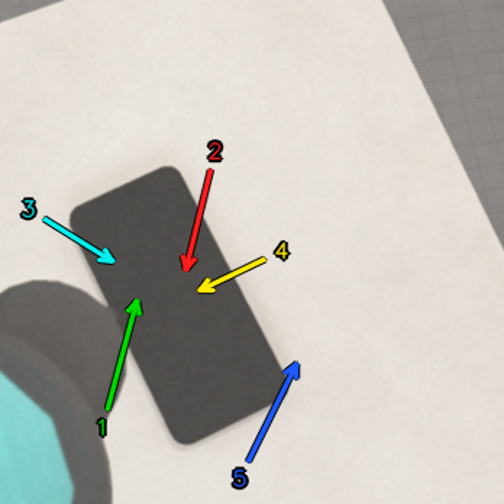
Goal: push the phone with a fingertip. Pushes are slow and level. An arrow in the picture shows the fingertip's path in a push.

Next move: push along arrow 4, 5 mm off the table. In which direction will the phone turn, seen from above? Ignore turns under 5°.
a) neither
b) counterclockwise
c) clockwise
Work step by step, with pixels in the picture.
The push goes from (263, 259) to (200, 290).
In the picture, it goes mostly left.
The center of mass is at (176, 301).
The push's line passes through the center of mass.
Pushing left, through the center of mass, slides it with almost no turn.
Answer: a
